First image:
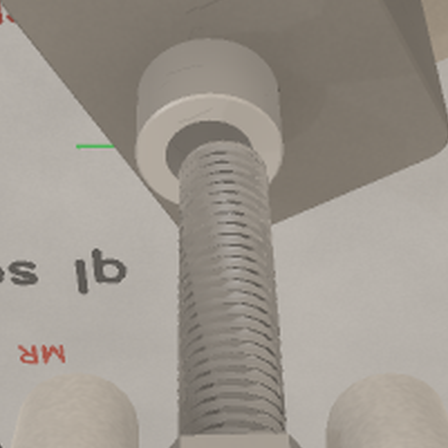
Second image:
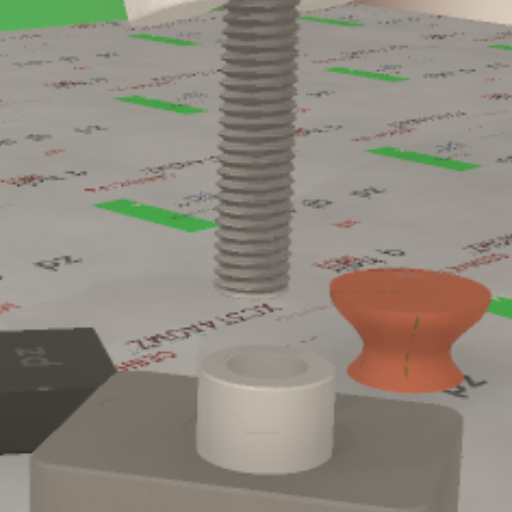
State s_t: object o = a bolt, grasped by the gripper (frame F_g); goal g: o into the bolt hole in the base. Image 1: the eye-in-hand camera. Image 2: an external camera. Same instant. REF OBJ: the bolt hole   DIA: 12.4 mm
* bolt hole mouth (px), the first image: (209, 155)
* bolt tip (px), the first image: (222, 173)
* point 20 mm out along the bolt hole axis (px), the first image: (211, 253)
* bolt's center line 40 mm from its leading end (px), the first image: (231, 407)
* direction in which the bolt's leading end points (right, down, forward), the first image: [0.00, -0.73, 0.68]
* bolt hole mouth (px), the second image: (267, 365)
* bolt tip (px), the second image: (251, 289)
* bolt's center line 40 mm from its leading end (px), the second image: (260, 28)
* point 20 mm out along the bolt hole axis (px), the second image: (272, 237)
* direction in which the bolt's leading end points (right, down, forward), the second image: [-0.04, 0.98, 0.22]
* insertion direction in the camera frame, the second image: [-0.04, 0.98, 0.22]
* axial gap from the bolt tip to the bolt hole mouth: 10.4 mm
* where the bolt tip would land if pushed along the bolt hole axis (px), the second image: (248, 354)
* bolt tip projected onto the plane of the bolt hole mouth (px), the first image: (221, 124)
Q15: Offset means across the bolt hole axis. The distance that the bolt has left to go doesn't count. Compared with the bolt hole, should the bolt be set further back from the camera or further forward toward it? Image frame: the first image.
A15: Further back
